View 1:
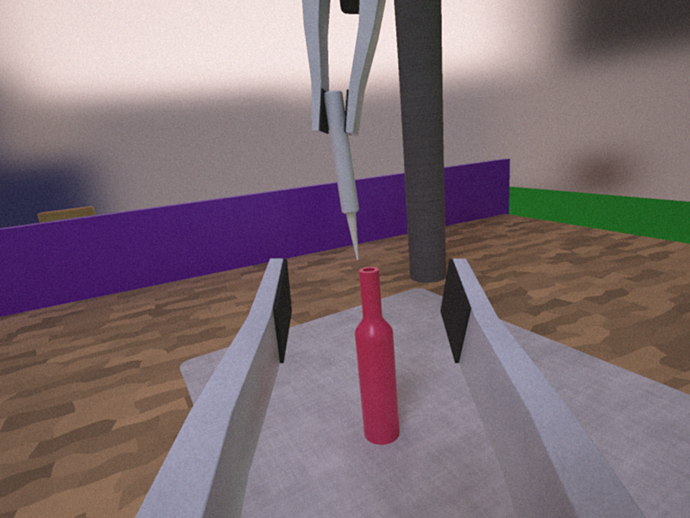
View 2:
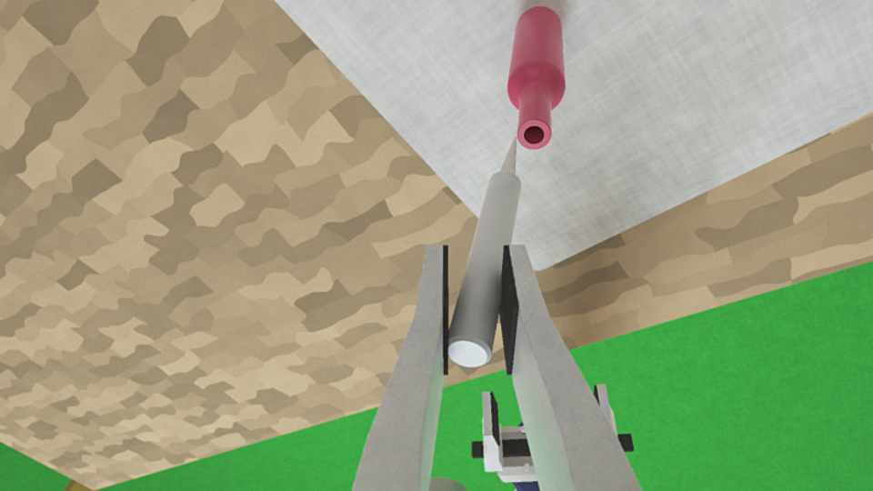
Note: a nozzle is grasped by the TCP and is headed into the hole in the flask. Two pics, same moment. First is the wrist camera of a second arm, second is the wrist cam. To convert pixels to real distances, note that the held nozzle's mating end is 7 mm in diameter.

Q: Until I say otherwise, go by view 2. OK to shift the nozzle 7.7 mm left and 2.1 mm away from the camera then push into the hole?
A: Not yet. That move goes the wrong way. Tilt the nozzle's rear end 3° right, pivoting on its tip. Shift the nozzle 7.7 mm right and 2.1 mm away from the camera. Then guide it straight in.
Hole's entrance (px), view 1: (368, 269)
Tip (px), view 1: (357, 259)
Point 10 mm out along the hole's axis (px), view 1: (367, 256)
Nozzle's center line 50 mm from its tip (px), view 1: (347, 190)
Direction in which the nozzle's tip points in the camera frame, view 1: [0.15, 0.95, 0.27]
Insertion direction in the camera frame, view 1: [0.09, 0.96, 0.28]
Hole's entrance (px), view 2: (534, 135)
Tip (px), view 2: (515, 138)
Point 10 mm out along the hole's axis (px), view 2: (533, 146)
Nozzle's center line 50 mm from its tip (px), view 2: (499, 207)
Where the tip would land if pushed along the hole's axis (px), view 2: (516, 129)
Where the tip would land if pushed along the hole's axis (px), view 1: (358, 269)
